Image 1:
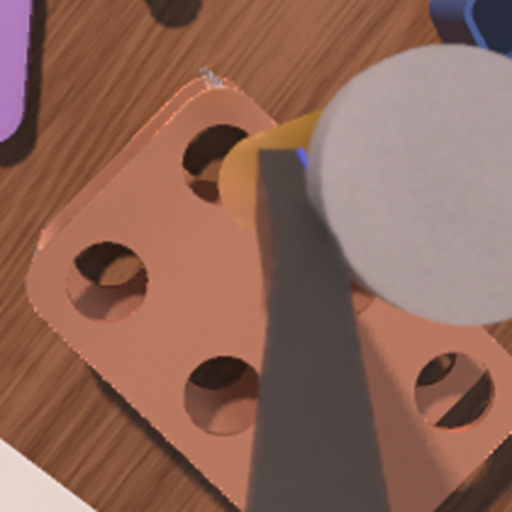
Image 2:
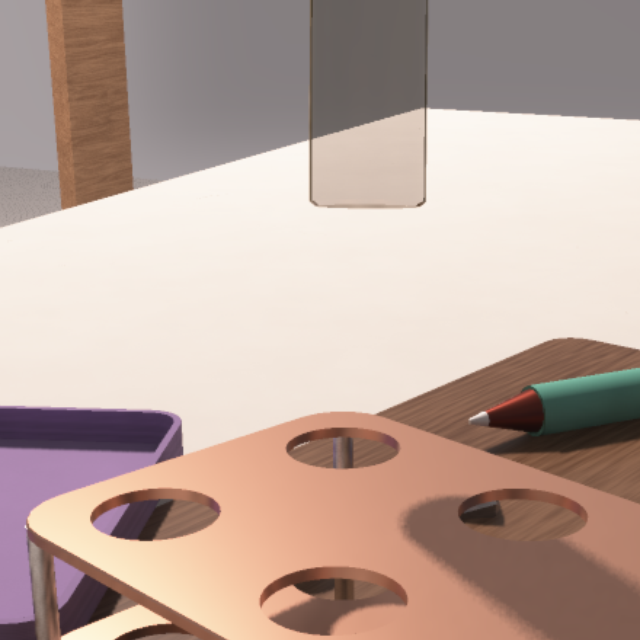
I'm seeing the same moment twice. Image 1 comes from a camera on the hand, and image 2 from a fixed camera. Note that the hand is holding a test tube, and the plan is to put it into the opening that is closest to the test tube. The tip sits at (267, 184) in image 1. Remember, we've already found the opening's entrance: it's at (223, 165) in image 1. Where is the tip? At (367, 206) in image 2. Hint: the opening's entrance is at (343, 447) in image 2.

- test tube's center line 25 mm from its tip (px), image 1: (285, 183)
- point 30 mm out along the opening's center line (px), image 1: (234, 187)
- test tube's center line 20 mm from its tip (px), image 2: (368, 113)
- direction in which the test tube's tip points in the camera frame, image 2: [-0.01, 0.99, 0.11]
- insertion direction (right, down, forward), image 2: [0.00, 0.94, 0.34]
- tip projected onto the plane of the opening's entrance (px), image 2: (367, 437)
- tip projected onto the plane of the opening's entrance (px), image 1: (240, 144)
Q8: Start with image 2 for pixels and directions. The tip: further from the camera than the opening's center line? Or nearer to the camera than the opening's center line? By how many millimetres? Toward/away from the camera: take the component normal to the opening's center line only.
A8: 6 mm further
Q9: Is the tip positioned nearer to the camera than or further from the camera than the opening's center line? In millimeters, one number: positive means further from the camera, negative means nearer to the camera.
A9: 6
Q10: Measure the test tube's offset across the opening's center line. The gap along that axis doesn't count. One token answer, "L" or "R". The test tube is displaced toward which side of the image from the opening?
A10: R
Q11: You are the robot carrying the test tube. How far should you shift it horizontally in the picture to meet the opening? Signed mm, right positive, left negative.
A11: -6 mm
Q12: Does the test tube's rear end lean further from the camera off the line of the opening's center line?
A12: yes
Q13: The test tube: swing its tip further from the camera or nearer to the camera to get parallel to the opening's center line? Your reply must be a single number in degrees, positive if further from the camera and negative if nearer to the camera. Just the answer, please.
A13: 13
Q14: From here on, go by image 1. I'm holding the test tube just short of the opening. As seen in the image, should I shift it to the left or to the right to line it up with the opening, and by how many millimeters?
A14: To the left, 6 mm
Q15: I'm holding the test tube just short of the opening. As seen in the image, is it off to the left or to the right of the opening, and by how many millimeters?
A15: To the right, 6 mm
